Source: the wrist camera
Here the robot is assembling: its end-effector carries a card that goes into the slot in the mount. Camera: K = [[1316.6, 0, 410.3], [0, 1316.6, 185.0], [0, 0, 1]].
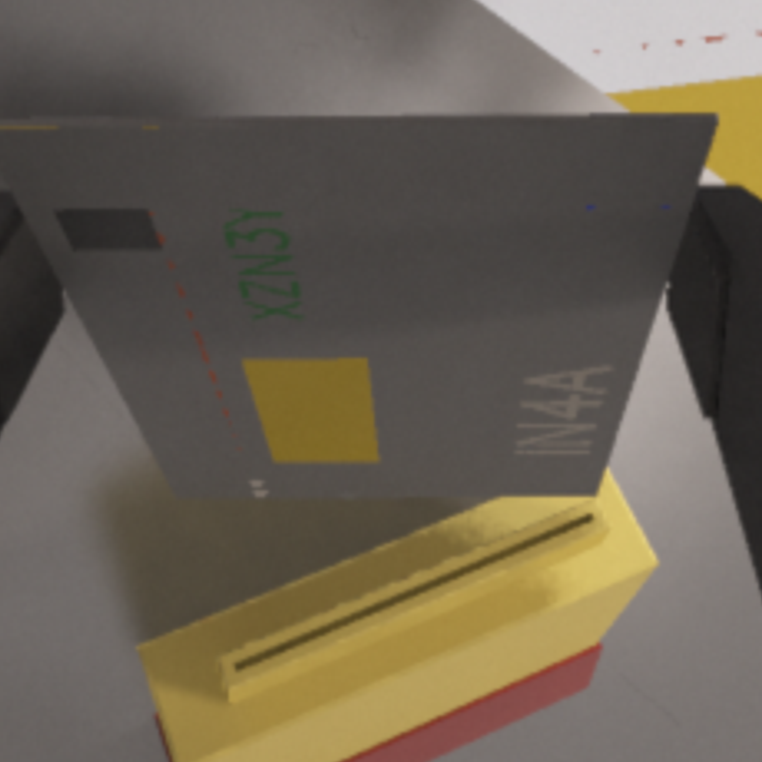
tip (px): x=386, y=494
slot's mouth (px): x=422, y=588
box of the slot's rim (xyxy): [240, 514, 589, 669]
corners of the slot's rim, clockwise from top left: x=240, y=660, x=585, y=514, x=589, y=522, x=244, y=669
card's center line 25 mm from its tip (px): x=378, y=424
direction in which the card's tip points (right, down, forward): [0.02, 0.52, 0.85]
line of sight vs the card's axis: 18°
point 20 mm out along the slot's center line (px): x=436, y=541
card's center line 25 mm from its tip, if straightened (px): x=402, y=416
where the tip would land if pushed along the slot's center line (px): x=377, y=540
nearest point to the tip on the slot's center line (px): x=435, y=546
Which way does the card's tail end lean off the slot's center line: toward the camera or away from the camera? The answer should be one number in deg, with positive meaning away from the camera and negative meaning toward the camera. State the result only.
-4
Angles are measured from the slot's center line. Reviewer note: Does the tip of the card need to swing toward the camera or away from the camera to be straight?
The tip needs to swing 4° toward the camera.
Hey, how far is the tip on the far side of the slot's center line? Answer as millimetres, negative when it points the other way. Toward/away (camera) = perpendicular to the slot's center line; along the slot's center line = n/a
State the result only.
4.8
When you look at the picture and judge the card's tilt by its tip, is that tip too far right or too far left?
The tip is too far right.
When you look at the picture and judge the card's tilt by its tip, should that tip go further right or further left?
The tip should go further left.
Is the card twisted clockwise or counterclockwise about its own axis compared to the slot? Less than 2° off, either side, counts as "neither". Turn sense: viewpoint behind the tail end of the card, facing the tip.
clockwise
